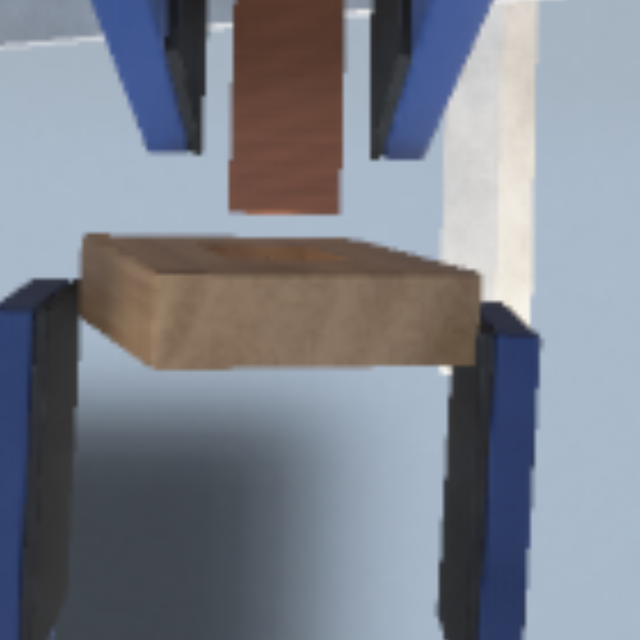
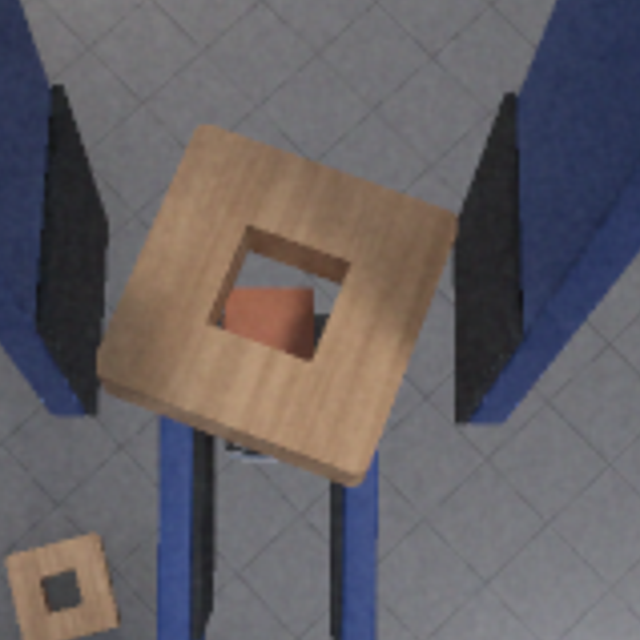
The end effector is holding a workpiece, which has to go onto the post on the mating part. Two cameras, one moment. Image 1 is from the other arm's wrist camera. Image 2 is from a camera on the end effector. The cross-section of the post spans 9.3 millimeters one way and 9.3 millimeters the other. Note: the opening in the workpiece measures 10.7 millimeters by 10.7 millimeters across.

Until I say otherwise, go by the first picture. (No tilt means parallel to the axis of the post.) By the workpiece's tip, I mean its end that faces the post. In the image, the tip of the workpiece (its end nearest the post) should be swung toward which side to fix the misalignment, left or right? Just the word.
left
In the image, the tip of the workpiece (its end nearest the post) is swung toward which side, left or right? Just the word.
right
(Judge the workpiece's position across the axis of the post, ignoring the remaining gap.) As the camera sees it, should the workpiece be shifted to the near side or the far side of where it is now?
the near side
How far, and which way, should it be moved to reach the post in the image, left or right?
1.0 mm right
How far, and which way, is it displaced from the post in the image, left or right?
1.0 mm left
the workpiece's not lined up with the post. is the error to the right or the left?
to the left
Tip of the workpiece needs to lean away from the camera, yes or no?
Yes
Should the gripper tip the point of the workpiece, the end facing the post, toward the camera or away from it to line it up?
Away from it
